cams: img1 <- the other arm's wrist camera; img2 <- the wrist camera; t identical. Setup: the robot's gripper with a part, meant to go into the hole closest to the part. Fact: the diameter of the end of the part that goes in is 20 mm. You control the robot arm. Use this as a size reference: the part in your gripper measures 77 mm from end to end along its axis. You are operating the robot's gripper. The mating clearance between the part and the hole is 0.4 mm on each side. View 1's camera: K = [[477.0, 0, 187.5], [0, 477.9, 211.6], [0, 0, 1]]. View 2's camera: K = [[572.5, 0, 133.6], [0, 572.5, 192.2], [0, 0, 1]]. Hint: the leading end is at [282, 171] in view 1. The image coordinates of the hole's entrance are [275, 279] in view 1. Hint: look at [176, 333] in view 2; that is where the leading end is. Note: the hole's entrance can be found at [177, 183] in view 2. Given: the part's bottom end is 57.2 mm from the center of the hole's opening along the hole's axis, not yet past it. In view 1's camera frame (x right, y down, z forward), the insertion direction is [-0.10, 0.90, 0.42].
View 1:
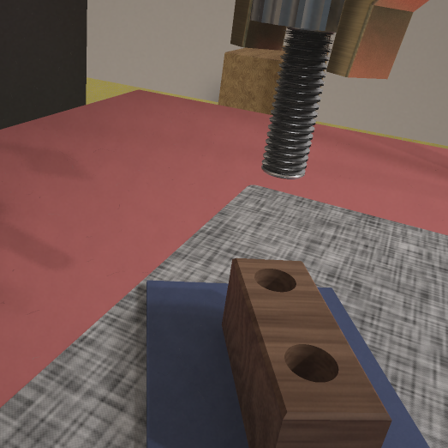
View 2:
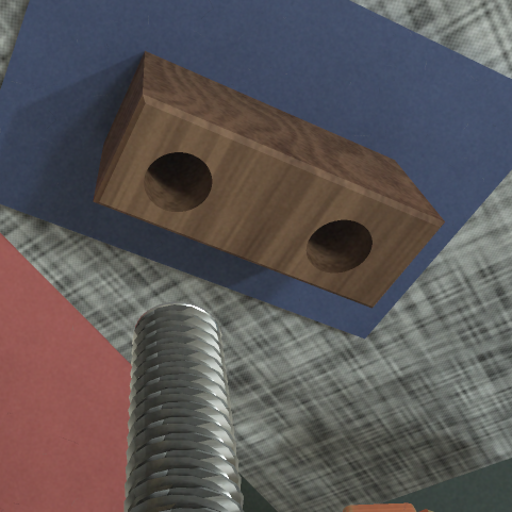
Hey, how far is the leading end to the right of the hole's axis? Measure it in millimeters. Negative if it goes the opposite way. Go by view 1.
-6.7
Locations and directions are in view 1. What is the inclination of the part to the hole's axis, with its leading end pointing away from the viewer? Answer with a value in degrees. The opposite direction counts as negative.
0
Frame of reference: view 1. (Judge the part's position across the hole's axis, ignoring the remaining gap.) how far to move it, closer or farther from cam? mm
farther, 3.5 mm
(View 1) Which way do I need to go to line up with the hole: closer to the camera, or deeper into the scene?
Deeper into the scene.
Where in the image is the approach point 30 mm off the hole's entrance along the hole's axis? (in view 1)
[286, 226]
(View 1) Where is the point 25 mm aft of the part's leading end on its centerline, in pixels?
[293, 115]
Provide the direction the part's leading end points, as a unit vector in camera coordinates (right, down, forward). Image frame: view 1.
[-0.10, 0.90, 0.42]
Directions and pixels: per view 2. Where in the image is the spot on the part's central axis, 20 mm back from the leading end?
[179, 405]
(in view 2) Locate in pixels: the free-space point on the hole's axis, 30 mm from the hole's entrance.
[181, 238]
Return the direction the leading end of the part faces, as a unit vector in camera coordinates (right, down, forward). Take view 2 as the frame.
[0.04, -0.50, 0.87]
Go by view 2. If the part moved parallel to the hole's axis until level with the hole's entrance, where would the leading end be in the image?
[170, 203]
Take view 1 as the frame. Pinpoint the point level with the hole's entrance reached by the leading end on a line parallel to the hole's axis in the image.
[261, 280]
